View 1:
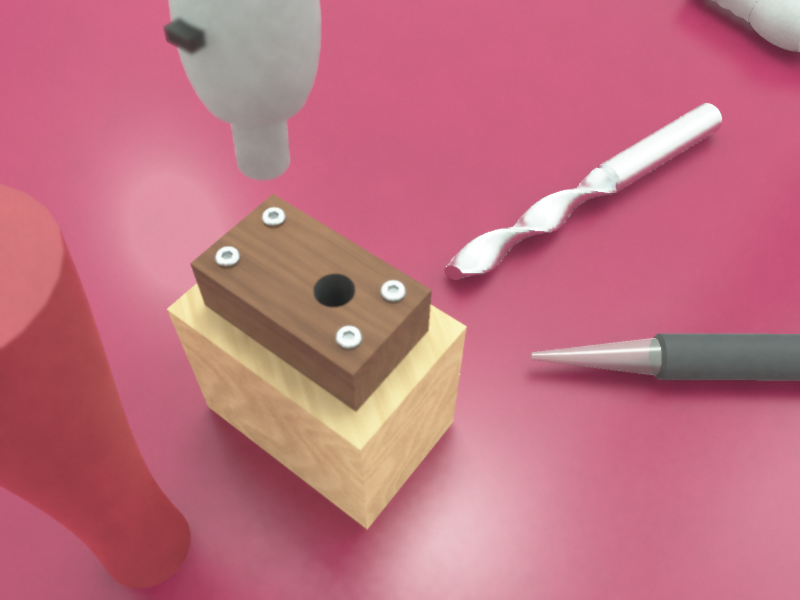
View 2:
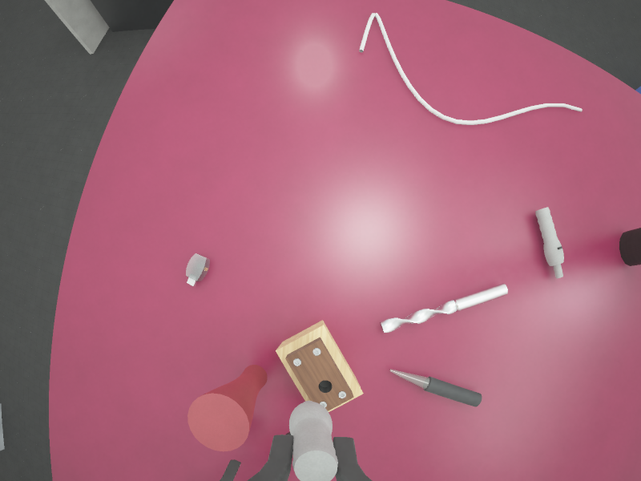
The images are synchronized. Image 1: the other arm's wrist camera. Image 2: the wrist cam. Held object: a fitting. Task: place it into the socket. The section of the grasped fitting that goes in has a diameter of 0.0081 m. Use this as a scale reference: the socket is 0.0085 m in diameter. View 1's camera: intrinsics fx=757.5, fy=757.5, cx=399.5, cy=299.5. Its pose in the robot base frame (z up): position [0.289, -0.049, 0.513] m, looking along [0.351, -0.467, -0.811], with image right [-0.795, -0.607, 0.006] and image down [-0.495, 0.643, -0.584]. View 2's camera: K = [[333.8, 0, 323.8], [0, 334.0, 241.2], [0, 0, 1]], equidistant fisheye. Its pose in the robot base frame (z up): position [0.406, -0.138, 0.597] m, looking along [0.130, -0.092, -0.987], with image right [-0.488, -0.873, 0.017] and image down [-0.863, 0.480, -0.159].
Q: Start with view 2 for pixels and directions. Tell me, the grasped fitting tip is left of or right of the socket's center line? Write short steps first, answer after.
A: Leading end at (308, 407), socket at (325, 386)
Gap along the axis ≈ 38.9 mm
Pushed straight in, it lands at (310, 387)
Its miss has a component of 14.9 px left
Scale that way ≈ 1.61 px/mm
Offset = 14.9 / 1.61 = 9.3 mm
=> Left
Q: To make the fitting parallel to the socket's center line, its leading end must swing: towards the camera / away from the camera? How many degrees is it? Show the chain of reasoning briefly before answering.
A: If it were straight, the fitting would be seen about 19° from end-on
It's seen about 18° from end-on
Its back end leans 19 - 18 = 1° towards the camera, so its leading end points away from the camera
=> Towards, 1 degree
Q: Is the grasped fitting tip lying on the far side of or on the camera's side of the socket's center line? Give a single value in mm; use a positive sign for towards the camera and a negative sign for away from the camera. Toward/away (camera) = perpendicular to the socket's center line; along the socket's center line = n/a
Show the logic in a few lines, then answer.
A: View 2: leading end at (308, 407), socket at (325, 386)
View 1: leading end at (263, 163), socket at (334, 290)
Let g be the gap along the axis, d the offset away from view 2's camera, and s the offset to the right in view 2
s ≈ -9.2 mm
In view 2 it looks 10.6 mm out along the axis: 0.27 g + 0.96 d + 0.08 s = 10.6
In view 1 it looks 20.7 mm out along the axis: 0.6 g - 0.77 d + 0.21 s = 20.7
Solving: g = 38.9 mm, d = 0.9 mm
=> -0.9
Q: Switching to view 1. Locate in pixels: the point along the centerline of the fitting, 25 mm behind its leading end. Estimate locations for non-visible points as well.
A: (247, 16)
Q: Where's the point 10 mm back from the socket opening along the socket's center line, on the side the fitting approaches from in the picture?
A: (330, 258)
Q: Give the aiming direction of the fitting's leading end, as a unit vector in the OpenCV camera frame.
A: [-0.05, 0.62, 0.79]
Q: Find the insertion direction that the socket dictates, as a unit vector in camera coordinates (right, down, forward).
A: [-0.01, 0.58, 0.81]
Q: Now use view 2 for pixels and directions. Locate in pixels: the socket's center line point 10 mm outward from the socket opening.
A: (325, 391)
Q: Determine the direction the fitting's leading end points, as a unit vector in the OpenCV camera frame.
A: [-0.08, 0.18, 0.98]
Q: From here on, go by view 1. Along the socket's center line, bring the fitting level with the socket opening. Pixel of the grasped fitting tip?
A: (291, 307)
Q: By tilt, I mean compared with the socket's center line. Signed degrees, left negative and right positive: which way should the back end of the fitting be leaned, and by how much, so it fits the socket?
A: -3°
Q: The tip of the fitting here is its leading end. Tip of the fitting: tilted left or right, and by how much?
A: Left by 3°
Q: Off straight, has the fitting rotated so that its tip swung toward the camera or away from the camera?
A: Toward the camera
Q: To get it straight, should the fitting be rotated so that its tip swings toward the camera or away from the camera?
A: Away from the camera
